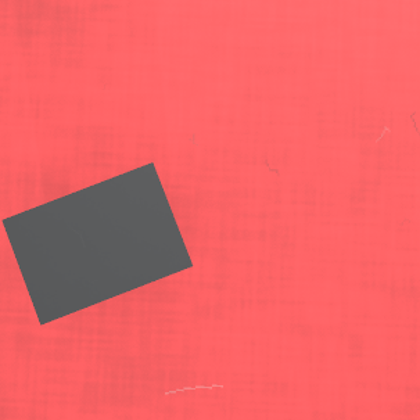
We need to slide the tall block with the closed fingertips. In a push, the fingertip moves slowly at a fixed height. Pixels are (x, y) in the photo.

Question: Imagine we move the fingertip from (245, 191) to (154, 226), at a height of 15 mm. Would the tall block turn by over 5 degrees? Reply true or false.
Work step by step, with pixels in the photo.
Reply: In the photo, it goes mostly left.
The center of mass is at (107, 243).
The push's line passes through the center of mass.
Pushing left, through the center of mass, slides it with almost no turn.
Answer: false
